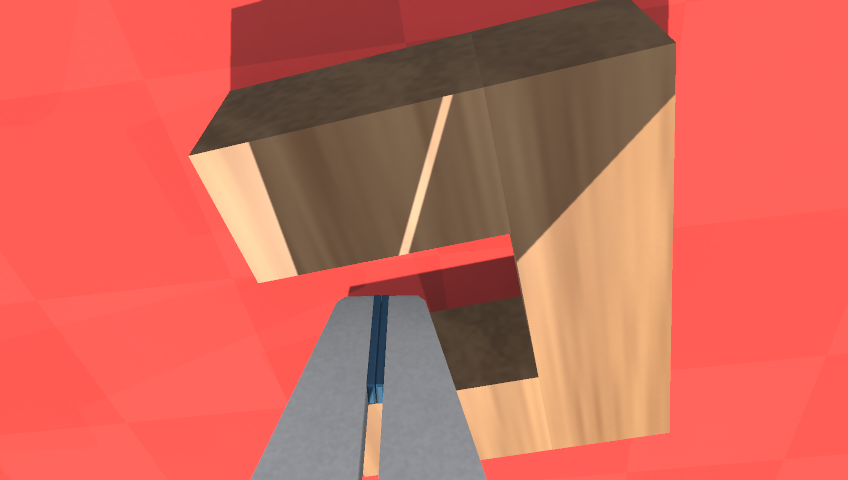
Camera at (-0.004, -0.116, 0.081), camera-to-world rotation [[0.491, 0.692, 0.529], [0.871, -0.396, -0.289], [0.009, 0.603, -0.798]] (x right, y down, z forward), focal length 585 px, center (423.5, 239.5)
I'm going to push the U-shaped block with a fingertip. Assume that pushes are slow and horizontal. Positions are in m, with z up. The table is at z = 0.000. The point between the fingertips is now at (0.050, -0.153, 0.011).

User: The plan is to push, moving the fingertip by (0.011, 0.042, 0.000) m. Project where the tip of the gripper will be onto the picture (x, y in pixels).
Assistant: (655, 248)

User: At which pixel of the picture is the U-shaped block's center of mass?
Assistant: (494, 274)

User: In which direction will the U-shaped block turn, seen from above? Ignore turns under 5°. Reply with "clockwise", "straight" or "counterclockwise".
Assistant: straight
